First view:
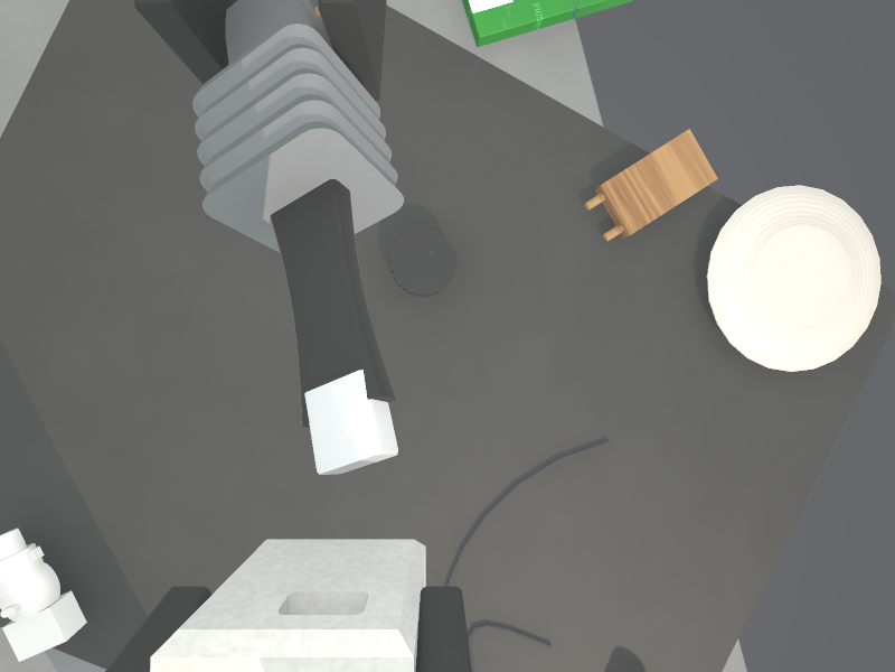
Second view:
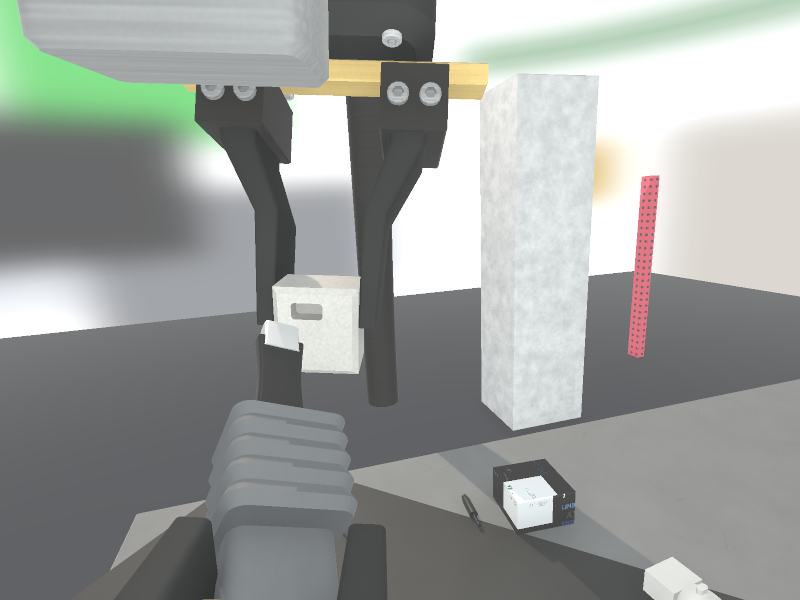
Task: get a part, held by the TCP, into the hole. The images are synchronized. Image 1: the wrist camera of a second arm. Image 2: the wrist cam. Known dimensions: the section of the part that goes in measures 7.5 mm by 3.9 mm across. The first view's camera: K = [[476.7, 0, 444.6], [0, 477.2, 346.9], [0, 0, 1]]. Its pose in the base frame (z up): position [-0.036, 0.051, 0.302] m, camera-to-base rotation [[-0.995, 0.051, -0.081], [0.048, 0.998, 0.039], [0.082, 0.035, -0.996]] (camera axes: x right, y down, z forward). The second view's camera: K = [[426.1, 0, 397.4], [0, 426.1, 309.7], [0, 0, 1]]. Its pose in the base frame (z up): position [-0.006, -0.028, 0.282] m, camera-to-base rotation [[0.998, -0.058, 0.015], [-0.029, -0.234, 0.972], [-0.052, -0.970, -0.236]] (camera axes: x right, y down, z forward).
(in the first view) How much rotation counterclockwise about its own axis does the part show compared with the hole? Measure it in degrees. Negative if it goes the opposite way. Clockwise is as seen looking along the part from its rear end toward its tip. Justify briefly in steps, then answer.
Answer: Across its tip, its midline runs from (327, 475) to (391, 453)
Matched to the hole, that would run from (319, 474) to (396, 454)
So it's rolled about 24° clockwise
Answer: -24
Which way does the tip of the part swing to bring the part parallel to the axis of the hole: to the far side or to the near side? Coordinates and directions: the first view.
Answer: Far side
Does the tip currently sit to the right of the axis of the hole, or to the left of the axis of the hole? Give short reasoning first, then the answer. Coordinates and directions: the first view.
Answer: Tip at (358, 464), hole at (325, 602)
Gap along the axis ≈ 12.9 mm
Pushed straight in, it lands at (358, 601)
Its miss has a component of 33.2 px right
Scale that way ≈ 10.87 px/mm
Offset = 33.2 / 10.87 = 3.1 mm
Answer: Right
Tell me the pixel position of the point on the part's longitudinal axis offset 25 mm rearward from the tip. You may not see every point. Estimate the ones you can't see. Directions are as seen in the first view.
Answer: (317, 244)
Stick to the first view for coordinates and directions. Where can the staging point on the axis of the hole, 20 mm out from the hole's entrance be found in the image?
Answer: (326, 390)
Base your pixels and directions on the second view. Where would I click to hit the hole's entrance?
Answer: (306, 311)
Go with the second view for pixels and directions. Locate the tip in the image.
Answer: (279, 329)
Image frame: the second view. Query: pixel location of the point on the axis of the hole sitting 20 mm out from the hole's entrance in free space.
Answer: (284, 340)
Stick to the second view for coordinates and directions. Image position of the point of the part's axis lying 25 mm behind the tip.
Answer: (279, 416)
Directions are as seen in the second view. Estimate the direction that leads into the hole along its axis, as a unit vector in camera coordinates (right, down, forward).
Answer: [0.02, -0.29, 0.96]
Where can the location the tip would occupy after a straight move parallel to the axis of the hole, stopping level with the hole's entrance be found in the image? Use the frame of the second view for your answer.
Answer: (294, 312)
